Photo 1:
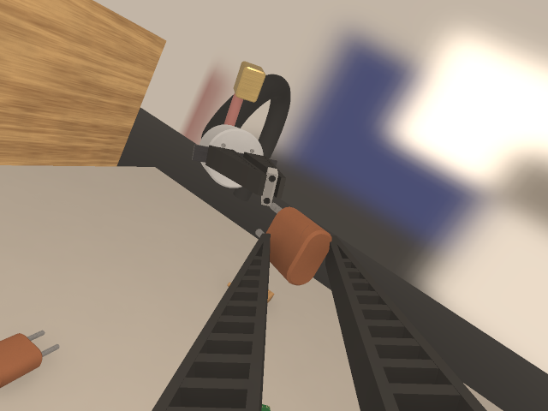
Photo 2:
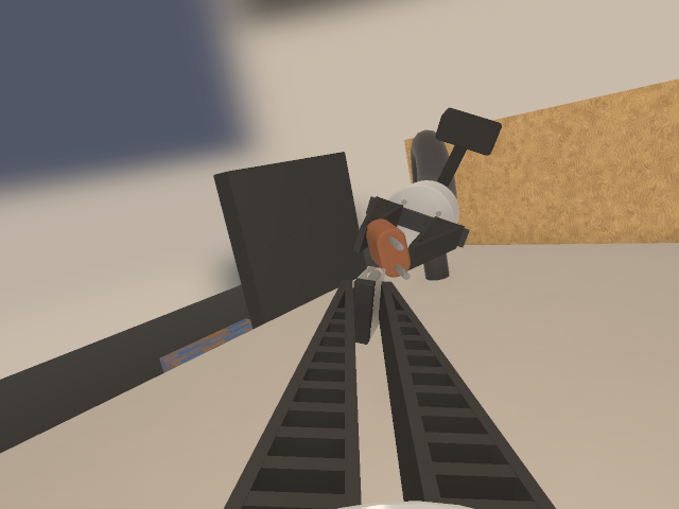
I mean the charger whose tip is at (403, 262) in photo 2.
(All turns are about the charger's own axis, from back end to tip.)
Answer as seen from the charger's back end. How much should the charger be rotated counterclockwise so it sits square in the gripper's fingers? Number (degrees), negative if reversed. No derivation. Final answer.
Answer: 31.9

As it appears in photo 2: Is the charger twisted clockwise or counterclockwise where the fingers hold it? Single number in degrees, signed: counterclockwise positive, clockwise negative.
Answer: 31.9
